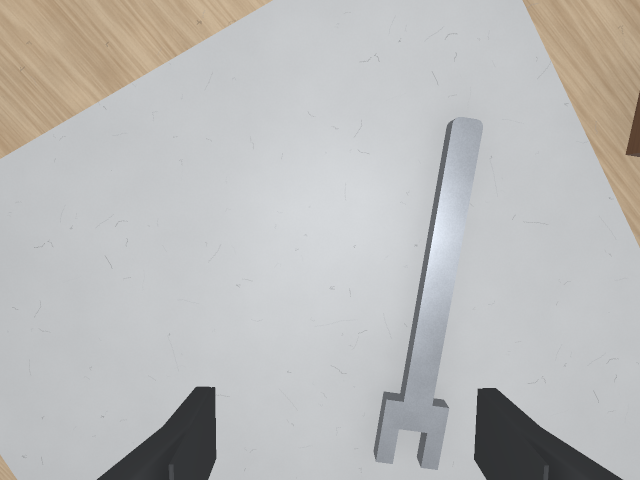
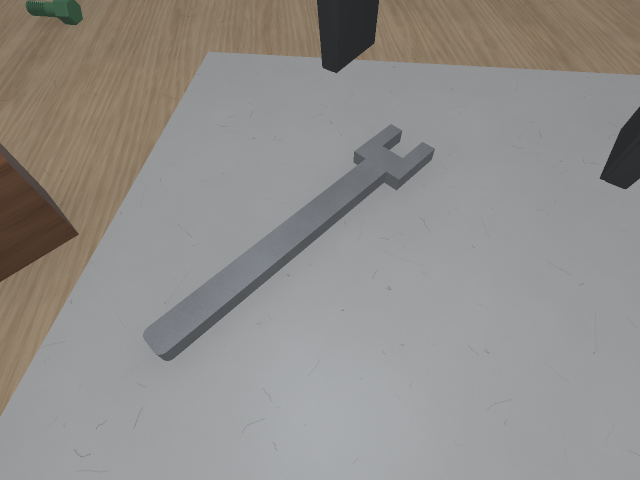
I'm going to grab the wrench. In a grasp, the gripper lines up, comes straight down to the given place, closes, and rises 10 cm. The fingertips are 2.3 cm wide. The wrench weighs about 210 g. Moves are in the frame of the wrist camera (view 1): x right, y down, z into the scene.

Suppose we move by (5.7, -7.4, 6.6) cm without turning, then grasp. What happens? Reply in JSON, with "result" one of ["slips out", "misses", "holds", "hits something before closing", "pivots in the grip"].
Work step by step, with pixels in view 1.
Open fingertips: (374, 200) and (540, 202)
Their height above the table: 1.5 cm
Way in: clear.
Between the pads: nothing. They close 0.7 cm short of it.
Answer: {"result": "misses"}

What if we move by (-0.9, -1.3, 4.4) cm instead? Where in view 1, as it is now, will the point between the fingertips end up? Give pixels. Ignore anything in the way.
(317, 342)

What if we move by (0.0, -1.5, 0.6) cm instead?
(345, 369)

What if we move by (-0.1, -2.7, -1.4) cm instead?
(347, 348)

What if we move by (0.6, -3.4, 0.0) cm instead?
(365, 310)

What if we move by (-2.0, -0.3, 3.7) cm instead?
(289, 373)

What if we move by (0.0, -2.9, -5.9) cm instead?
(371, 412)

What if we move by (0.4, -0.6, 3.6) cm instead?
(351, 365)

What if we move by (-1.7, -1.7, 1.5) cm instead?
(293, 353)
